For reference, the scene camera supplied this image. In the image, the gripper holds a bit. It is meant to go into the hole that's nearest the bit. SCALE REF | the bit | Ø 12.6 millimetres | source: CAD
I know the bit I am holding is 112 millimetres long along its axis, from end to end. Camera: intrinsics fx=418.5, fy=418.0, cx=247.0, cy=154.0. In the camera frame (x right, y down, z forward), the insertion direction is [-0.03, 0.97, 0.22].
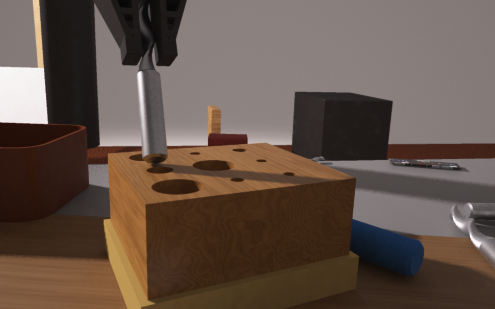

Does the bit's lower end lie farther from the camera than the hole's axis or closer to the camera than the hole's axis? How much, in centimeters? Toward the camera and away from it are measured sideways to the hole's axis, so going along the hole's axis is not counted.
farther, 0.8 cm
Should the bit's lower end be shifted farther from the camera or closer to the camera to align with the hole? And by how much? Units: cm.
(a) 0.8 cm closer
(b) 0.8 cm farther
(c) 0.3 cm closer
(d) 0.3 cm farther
a
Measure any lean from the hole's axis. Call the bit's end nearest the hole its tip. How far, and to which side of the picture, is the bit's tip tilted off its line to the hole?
3.6° to the right
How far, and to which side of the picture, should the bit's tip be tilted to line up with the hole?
3.6° to the left
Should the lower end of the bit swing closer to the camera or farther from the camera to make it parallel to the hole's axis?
farther
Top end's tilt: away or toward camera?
away
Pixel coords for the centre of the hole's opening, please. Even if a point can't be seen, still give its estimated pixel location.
[160, 170]
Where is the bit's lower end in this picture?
[155, 160]
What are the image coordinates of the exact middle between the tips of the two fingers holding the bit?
[149, 60]
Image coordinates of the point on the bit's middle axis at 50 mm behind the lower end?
[148, 74]
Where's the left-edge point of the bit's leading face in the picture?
[145, 160]
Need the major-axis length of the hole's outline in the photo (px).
27 px
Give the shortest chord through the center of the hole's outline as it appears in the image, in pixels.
7 px
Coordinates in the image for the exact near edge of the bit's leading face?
[155, 156]
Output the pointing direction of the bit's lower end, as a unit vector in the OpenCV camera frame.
[0.15, 0.93, -0.33]
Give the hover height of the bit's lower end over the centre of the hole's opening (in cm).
0.3 cm
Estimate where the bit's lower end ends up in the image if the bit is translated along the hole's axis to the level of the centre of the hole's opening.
[155, 165]
